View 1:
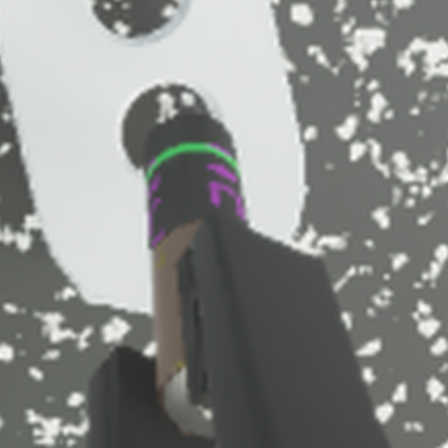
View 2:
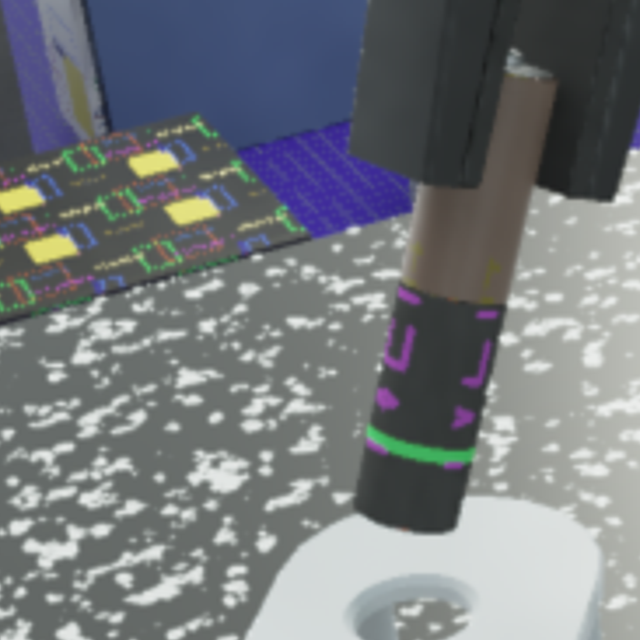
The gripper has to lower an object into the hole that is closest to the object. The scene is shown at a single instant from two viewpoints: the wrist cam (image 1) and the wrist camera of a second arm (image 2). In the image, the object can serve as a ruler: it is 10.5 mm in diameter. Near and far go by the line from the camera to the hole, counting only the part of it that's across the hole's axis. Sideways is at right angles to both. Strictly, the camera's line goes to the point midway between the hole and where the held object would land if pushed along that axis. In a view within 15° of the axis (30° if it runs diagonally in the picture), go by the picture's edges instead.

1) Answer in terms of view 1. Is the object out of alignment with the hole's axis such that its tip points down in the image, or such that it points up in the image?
Up
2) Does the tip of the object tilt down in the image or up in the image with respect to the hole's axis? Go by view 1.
Up
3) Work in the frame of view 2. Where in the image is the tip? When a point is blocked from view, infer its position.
(404, 519)
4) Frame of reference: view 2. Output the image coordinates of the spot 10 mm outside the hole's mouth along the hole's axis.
(398, 524)
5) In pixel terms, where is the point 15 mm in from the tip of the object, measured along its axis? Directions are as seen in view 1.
(197, 222)
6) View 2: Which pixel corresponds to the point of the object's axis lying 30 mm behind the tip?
(470, 215)
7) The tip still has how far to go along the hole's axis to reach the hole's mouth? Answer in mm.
10 mm
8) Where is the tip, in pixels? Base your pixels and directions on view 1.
(189, 150)
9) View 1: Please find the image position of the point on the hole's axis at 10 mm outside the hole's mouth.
(191, 144)
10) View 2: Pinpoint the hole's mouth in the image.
(411, 610)
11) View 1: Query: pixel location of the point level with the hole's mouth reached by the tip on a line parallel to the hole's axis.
(167, 137)
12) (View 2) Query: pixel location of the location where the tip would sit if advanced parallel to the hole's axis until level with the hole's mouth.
(417, 607)
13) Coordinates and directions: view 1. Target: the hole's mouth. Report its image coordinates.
(170, 132)
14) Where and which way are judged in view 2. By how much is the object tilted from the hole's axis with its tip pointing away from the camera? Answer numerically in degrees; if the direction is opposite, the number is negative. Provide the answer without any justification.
-14
